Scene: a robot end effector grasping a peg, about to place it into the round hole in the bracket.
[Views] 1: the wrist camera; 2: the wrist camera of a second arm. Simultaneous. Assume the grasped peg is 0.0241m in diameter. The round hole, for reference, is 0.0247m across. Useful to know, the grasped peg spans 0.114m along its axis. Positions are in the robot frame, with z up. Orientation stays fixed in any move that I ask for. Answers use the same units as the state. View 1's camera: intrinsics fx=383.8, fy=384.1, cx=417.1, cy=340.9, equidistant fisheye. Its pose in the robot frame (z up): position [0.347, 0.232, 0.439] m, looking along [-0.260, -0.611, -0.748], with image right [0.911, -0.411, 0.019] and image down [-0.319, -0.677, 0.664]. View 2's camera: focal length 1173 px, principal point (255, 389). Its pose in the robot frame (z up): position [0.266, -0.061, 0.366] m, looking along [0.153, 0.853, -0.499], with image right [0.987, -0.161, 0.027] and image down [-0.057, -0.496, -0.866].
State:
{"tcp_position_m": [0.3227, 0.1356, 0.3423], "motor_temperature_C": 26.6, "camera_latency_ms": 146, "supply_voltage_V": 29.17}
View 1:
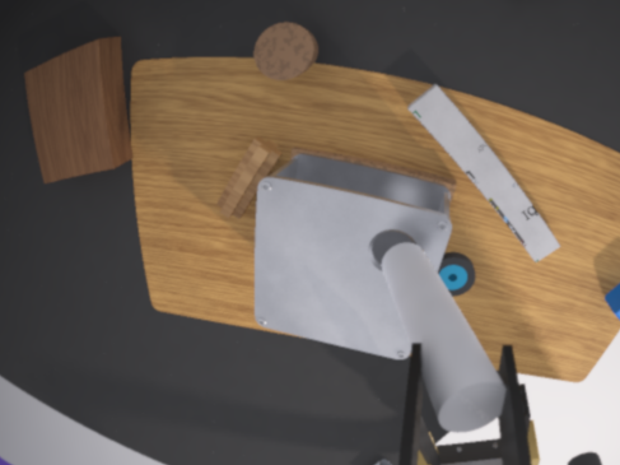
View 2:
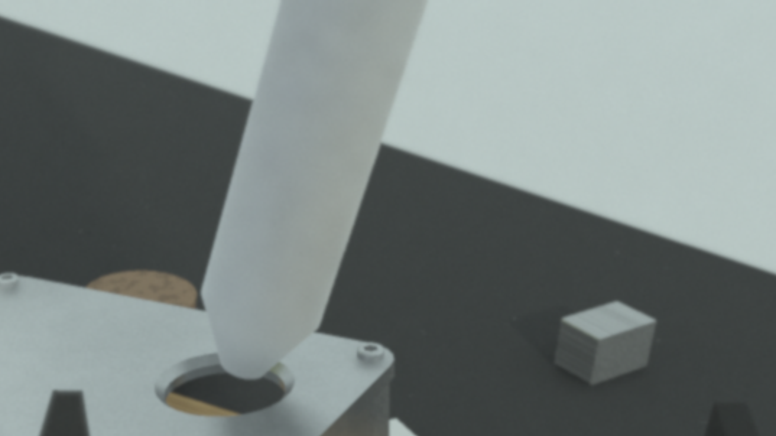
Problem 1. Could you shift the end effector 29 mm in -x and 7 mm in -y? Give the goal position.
[0.2937, 0.1286, 0.3423]
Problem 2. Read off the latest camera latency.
146 ms
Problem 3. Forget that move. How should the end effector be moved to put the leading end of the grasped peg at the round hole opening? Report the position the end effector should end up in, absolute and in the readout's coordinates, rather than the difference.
[0.3190, 0.1350, 0.3391]
